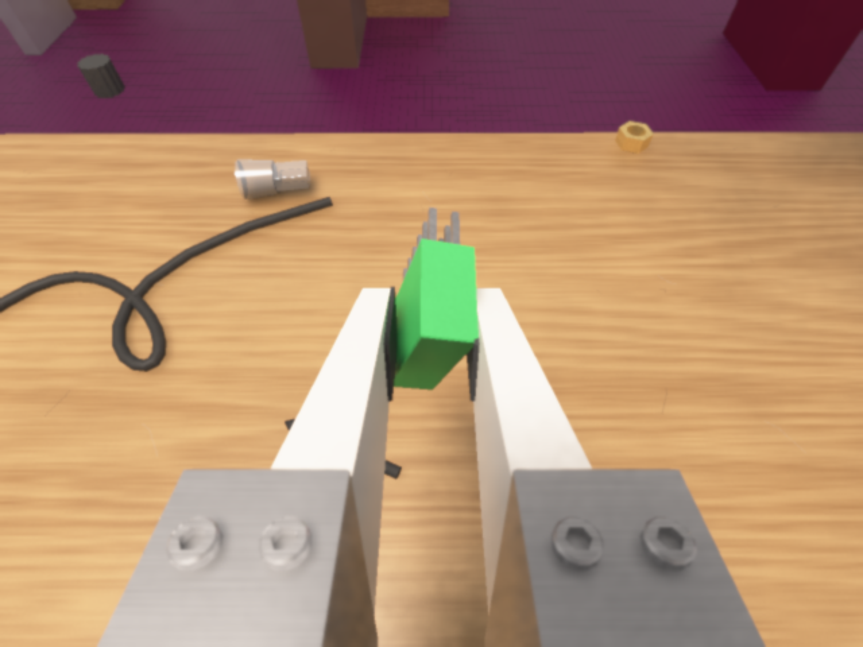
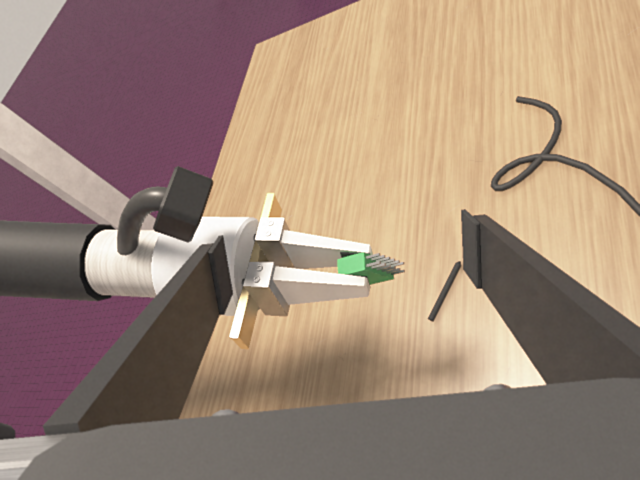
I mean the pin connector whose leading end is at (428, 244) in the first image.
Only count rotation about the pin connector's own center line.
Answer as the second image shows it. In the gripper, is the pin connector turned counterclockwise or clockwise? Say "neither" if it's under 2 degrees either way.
Counterclockwise
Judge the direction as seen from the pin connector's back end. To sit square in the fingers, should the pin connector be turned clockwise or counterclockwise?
Counterclockwise
